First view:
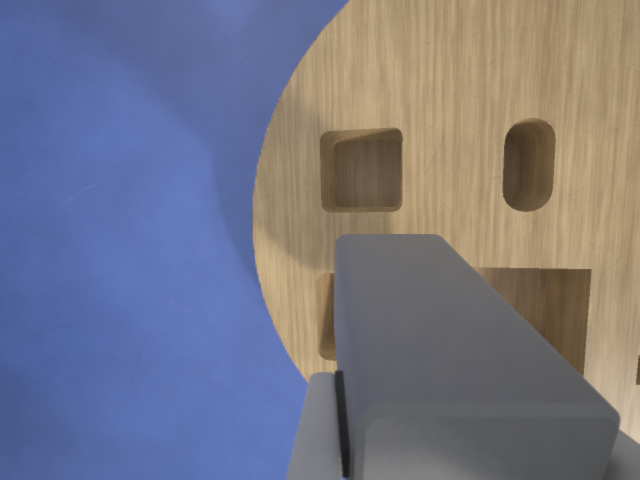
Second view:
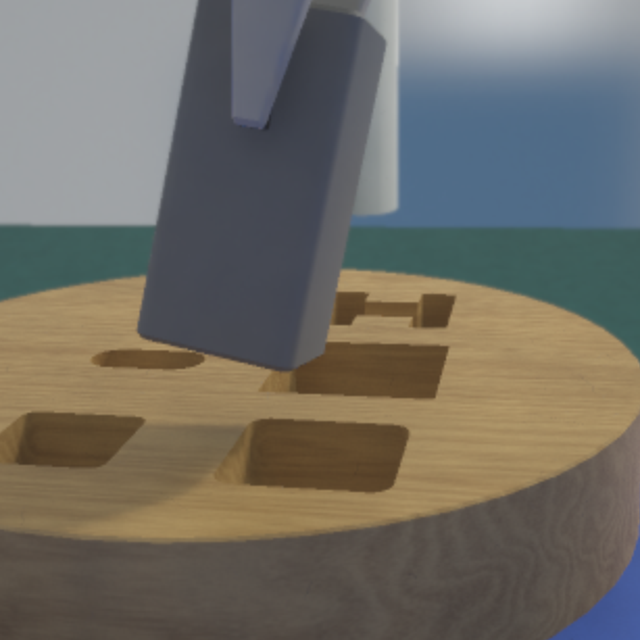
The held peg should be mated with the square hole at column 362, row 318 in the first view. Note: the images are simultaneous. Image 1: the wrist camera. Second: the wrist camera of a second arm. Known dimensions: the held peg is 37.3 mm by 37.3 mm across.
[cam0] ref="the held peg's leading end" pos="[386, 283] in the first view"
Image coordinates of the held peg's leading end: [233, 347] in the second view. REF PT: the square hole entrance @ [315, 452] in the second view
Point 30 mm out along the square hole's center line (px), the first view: [354, 349]
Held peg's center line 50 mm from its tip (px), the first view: [425, 380]
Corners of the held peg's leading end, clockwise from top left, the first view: [338, 236], [441, 236], [431, 326], [336, 326]
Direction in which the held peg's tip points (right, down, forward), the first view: [0.00, -0.32, 0.95]
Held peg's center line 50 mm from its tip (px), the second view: [274, 135]
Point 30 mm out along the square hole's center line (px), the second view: [312, 324]
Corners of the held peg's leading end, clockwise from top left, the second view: [136, 337], [188, 324], [320, 355], [285, 373]
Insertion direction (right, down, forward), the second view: [0.03, 0.97, 0.25]
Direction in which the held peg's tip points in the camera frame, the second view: [-0.19, 0.98, 0.10]
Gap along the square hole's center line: 21 mm
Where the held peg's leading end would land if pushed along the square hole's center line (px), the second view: [236, 430]
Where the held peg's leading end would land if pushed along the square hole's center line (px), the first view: [387, 270]
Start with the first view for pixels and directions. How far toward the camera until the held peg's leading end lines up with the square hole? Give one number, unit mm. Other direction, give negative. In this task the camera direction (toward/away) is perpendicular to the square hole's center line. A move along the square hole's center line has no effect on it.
-23
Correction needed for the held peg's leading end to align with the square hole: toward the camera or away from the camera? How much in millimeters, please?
Away, 23 mm
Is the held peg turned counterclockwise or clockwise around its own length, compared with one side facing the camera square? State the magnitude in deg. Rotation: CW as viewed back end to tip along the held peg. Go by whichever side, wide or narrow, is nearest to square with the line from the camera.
Clockwise, 23 deg
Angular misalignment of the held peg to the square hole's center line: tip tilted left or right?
Left
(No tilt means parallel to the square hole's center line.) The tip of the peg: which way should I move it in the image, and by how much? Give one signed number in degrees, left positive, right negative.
-12°
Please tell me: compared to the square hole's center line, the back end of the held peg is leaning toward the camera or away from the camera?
Away
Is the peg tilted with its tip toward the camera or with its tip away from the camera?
It's tilted 9° with its tip toward the camera.
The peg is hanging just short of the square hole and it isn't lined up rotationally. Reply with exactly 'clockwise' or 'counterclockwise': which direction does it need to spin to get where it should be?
counterclockwise
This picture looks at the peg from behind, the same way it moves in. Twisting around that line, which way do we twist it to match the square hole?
Counterclockwise.
